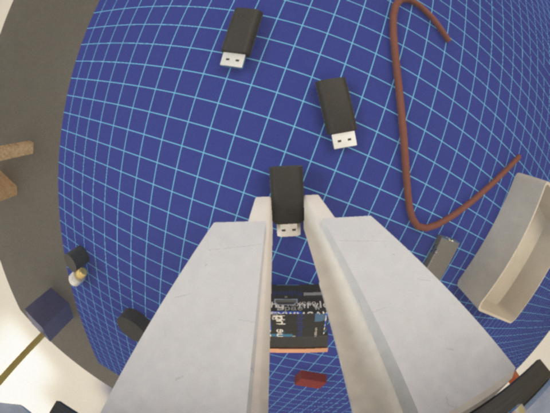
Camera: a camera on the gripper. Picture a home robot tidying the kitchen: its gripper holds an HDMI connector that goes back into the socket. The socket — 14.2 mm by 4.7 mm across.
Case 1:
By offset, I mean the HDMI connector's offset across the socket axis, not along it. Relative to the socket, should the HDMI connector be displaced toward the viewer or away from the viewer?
Toward the viewer
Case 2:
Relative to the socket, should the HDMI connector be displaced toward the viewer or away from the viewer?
Toward the viewer
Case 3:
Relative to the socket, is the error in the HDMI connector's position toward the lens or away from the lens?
Away from the lens
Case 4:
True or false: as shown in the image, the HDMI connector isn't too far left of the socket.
True
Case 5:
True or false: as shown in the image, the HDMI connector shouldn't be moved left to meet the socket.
False
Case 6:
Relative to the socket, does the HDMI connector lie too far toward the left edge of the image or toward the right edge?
It lies too far toward the right edge.
